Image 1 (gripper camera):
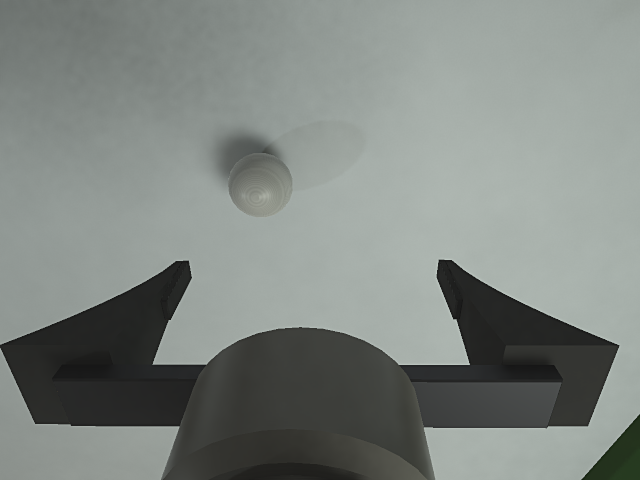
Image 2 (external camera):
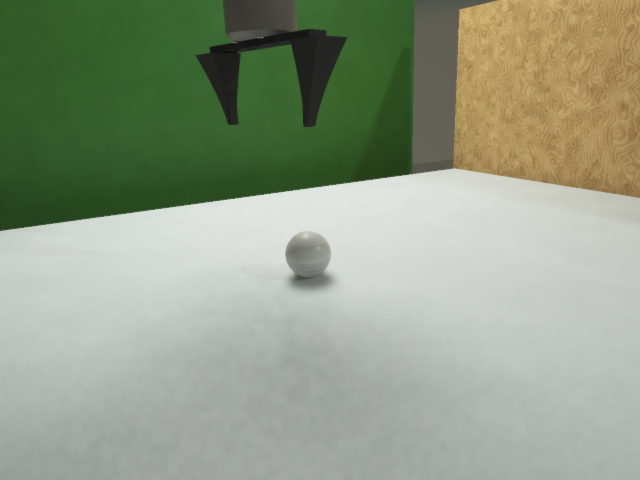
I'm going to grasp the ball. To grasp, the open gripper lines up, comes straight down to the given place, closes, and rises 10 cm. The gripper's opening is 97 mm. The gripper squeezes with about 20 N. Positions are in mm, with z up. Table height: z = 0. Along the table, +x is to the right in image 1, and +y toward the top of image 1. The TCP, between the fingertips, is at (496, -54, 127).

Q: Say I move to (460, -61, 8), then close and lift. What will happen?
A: It's held firmly, and lifts cleanly.
